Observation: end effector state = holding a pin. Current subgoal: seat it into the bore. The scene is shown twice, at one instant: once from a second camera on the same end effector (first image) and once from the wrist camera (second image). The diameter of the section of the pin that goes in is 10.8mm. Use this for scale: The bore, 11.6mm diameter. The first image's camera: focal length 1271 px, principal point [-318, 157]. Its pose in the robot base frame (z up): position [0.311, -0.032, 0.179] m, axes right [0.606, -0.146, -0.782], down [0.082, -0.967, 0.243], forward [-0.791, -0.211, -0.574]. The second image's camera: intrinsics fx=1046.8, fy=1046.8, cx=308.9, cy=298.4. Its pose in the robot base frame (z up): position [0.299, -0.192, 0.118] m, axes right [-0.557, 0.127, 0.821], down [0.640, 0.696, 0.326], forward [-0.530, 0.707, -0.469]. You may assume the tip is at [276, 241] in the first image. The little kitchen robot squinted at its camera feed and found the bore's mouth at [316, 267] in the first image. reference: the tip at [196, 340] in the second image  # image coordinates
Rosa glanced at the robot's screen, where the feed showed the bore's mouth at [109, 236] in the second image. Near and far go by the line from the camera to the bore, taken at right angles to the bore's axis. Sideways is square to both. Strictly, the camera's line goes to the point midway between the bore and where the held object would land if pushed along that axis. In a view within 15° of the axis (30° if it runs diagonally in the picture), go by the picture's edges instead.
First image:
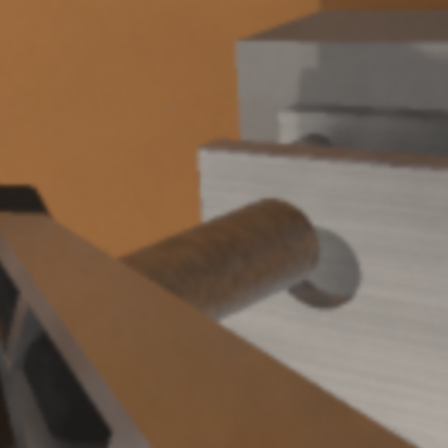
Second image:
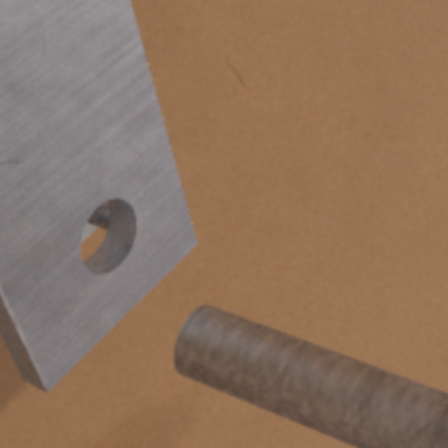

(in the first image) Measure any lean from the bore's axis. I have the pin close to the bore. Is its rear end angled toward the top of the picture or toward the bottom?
Top
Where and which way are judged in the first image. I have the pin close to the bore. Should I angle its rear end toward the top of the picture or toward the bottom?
Bottom
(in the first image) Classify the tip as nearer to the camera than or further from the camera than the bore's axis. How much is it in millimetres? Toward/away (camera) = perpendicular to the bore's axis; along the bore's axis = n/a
nearer, 9.0 mm
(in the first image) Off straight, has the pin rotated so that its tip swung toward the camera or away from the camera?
Toward the camera
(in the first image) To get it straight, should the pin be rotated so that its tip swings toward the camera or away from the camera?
Away from the camera
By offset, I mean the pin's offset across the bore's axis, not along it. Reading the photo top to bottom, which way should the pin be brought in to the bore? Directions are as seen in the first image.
Toward the bottom
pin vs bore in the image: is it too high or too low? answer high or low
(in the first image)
high
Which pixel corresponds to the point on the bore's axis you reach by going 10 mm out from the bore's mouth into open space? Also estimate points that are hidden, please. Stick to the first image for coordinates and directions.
[277, 290]
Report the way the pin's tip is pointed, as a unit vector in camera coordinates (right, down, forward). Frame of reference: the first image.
[0.82, -0.22, 0.53]
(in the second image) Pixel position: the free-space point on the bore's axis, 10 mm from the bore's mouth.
[161, 257]
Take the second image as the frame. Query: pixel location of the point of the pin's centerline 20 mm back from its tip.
[317, 387]
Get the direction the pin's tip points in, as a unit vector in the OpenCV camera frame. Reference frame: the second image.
[-0.86, -0.30, 0.42]
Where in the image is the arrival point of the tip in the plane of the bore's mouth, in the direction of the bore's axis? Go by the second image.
[107, 300]
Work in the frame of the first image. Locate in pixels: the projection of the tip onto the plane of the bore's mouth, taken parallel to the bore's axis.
[346, 203]
